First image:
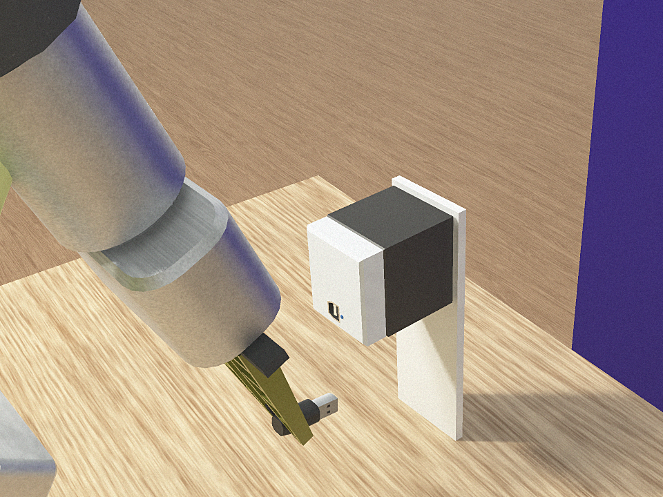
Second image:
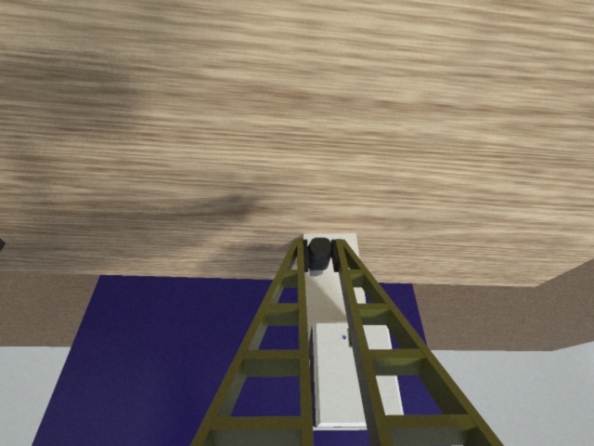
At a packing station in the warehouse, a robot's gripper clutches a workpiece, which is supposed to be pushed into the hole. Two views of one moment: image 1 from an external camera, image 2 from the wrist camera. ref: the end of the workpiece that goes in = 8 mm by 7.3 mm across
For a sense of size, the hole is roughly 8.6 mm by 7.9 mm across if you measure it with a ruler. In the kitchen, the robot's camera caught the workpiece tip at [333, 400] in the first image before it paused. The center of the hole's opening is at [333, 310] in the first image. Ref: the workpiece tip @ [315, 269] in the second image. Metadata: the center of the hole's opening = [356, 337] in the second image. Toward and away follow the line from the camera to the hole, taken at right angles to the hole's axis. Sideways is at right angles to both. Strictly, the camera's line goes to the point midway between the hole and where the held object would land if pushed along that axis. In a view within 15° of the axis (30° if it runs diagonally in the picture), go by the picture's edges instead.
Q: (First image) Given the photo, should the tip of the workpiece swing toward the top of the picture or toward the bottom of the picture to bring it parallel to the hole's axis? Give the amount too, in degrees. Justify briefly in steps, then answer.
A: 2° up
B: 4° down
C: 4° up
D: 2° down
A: Tip at [333, 400]
30 mm back along its center line: [282, 424]
If it were straight, that would be at [283, 429]
The difference has a component of 5.0 px toward the top of the picture
At about 2.15 px/mm, that's 5.0 / 2.15 = 2.3 mm
Its back end leans asin(2.3 / 30) = 4° that way, so its tip points toward the bottom of the picture
=> C
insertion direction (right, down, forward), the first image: [0.79, -0.36, 0.50]
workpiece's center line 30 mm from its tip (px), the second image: [320, 247]
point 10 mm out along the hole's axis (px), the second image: [359, 333]
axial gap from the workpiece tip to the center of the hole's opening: 19.9 mm
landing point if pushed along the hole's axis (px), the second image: [314, 283]
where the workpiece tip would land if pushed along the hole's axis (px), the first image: [365, 383]
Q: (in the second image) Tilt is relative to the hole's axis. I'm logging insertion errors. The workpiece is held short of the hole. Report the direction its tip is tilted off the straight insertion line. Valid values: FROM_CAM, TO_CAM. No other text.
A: FROM_CAM
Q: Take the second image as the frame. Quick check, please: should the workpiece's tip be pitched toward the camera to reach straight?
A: Yes
